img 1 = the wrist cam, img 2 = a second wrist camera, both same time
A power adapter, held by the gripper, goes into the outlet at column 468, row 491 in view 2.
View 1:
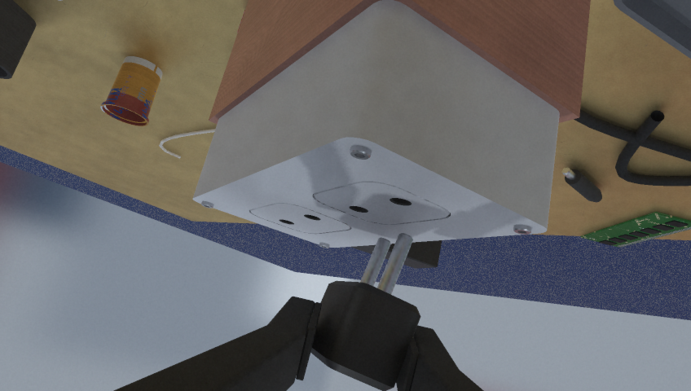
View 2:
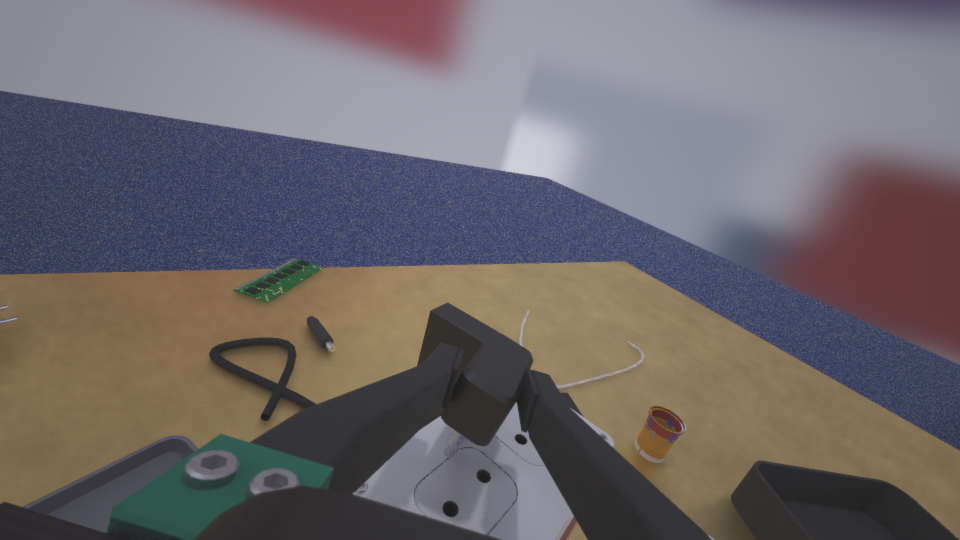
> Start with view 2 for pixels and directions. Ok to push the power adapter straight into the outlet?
No. Swing the power adapter's back end 10° left and 3° towards the camera, pivoting on its leading end. Roll it 18° clockwise, as seen from its back end. Move the power adapter 10.2 mm right and 17.9 mm towards the camera. Then push it straight in.
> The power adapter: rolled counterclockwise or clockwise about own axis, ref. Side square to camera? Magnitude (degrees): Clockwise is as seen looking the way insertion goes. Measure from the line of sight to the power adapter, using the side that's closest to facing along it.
0°
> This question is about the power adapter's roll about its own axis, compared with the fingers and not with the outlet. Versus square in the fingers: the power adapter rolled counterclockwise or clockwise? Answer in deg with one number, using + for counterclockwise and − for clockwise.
-13
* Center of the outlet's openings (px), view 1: [378, 205]
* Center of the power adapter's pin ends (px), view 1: [395, 237]
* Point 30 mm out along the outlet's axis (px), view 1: [354, 316]
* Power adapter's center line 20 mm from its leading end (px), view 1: [370, 298]
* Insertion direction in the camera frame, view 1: [0.22, -0.93, 0.29]
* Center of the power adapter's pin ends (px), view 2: [457, 438]
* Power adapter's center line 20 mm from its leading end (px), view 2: [479, 402]
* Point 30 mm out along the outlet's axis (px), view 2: [490, 430]
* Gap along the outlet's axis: 3.2 mm
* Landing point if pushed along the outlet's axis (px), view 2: [455, 443]
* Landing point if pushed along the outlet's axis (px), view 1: [397, 227]
